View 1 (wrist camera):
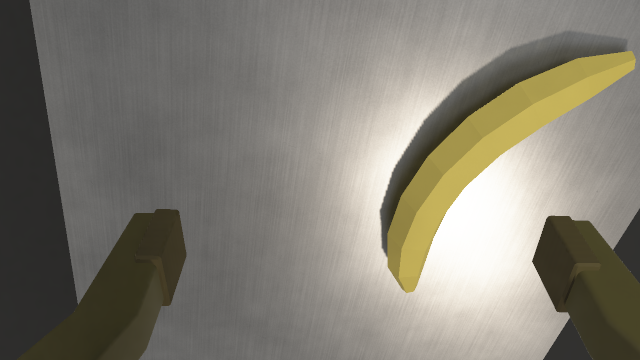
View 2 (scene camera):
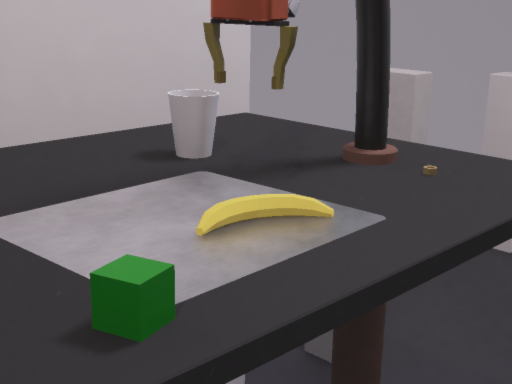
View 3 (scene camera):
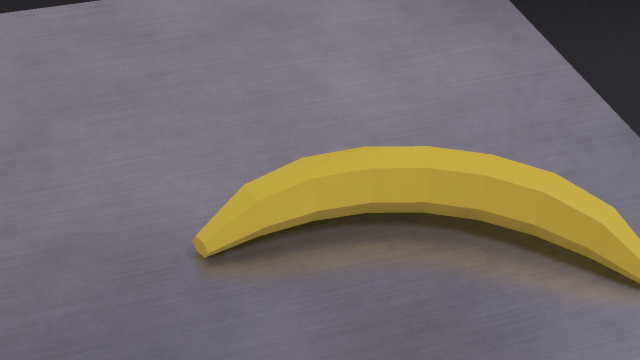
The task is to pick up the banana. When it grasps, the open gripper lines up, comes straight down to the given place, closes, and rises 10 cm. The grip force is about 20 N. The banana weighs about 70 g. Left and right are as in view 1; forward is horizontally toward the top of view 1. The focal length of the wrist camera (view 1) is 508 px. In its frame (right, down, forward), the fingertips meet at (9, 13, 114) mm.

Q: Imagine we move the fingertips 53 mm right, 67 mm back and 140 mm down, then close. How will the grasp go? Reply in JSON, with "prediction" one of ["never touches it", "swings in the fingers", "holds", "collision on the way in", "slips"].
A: {"prediction": "holds"}

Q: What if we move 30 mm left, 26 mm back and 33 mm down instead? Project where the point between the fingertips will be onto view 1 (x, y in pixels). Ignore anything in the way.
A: (254, 231)

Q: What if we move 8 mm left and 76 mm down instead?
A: (323, 94)

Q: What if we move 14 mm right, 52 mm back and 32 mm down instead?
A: (389, 291)

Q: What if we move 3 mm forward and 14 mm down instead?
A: (358, 191)

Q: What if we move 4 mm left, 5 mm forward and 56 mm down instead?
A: (337, 107)

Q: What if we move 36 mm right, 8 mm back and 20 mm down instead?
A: (491, 209)

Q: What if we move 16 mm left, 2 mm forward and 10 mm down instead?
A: (291, 199)

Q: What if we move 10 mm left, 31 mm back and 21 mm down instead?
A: (318, 269)
